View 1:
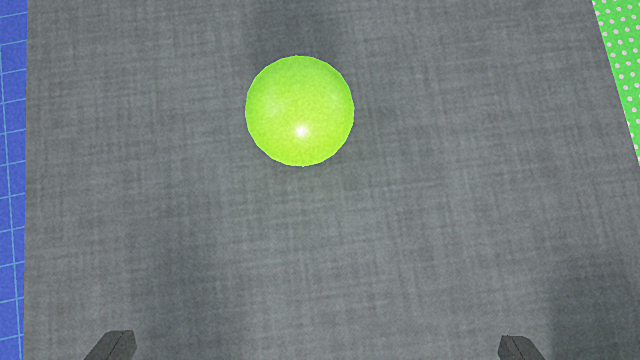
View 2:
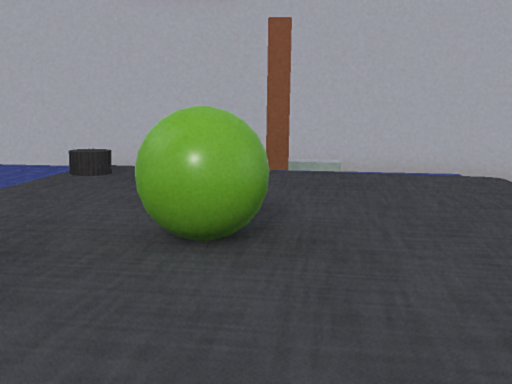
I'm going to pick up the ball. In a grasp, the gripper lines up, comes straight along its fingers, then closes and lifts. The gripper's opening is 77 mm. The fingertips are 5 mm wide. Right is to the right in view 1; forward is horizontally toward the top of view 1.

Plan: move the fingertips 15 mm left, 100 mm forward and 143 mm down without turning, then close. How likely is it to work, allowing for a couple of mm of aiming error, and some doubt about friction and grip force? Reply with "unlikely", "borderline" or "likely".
borderline
